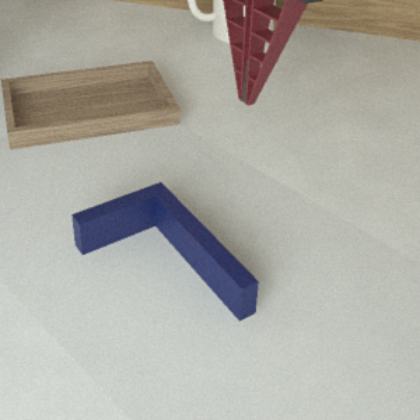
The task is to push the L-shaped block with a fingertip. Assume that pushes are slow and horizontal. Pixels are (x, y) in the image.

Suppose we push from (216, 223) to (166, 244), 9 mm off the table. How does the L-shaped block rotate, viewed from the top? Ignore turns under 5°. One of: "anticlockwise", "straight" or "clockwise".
straight
